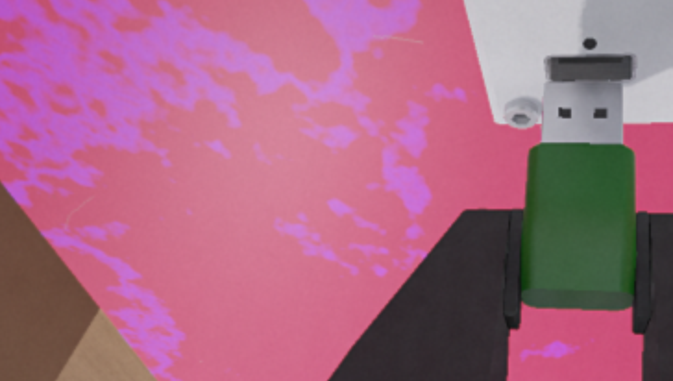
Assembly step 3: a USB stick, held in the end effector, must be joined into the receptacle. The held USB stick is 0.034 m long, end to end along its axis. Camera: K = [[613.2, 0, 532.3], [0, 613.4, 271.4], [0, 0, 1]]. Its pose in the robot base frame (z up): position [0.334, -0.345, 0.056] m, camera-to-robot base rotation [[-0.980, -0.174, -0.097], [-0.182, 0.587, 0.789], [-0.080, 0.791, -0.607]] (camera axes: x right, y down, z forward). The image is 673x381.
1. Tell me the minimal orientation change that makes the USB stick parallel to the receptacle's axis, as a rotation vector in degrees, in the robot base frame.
[0, 0, 0]

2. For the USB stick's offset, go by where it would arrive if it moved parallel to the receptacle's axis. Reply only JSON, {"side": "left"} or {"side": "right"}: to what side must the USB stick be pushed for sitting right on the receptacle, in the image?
{"side": "right"}

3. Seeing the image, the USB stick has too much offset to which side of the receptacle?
The left

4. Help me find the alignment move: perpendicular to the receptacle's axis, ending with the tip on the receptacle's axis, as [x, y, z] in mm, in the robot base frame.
[-0.3, -2.9, 0.7]

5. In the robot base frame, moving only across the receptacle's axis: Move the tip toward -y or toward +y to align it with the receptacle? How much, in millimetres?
2.9 mm -y

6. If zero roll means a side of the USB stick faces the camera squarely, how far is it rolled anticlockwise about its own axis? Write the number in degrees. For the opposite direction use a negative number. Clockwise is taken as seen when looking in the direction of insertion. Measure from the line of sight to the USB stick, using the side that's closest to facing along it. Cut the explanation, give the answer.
0

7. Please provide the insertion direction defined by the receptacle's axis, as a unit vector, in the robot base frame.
[0.07, -0.26, -0.96]

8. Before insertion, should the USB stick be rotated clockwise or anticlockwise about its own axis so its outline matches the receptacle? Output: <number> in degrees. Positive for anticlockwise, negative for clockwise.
2

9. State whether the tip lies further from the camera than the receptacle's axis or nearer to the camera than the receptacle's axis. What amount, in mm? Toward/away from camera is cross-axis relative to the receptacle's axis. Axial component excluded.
2.9 mm further
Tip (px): [583, 91]
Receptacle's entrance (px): [590, 68]
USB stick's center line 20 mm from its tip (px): [579, 206]
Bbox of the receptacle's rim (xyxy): [546, 55, 633, 81]
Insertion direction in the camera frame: [0.06, -0.92, 0.38]
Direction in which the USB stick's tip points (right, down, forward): [0.06, -0.92, 0.38]
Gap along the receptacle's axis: 2.0 mm
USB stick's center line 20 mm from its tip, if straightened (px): [579, 206]
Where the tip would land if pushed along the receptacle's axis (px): [583, 81]
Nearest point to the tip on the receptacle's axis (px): [590, 79]
